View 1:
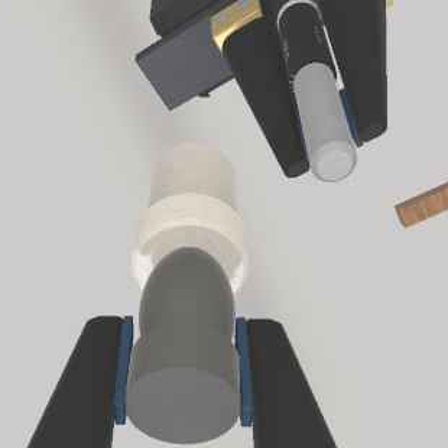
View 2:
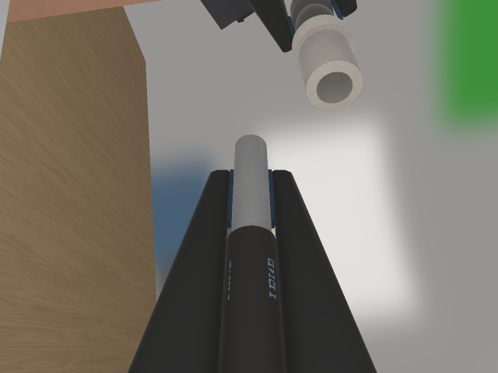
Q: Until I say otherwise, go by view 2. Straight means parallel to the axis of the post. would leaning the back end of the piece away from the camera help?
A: yes
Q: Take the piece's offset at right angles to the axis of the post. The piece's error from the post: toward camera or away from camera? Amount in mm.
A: Toward camera, 11.8 mm.
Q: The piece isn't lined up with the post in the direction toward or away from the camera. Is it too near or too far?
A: Too near
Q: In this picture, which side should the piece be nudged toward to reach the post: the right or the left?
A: It should be nudged toward the left.
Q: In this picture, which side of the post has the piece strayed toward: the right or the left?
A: It has strayed toward the right.
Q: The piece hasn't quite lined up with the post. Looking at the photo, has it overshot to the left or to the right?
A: It has overshot to the right.
